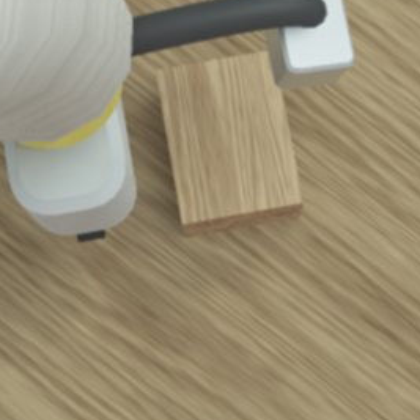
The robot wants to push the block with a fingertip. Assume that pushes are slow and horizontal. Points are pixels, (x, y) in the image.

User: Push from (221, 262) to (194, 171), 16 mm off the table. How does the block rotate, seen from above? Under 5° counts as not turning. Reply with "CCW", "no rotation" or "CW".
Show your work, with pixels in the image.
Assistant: In the image, it goes mostly up.
The center of mass is at (229, 145).
The push's line passes left of the center of mass.
Pushing up, left of the center of mass, turns it clockwise.
Answer: CW
